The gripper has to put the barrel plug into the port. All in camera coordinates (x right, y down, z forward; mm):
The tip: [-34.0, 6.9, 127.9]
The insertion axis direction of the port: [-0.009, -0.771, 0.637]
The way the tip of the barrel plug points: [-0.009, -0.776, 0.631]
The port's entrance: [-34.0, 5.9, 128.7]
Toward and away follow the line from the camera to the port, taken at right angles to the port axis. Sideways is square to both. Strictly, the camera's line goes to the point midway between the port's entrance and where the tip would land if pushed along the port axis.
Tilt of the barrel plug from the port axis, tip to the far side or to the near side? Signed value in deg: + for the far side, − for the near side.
0

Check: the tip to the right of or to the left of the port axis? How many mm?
0.0 mm

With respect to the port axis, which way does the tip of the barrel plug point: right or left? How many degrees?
0°
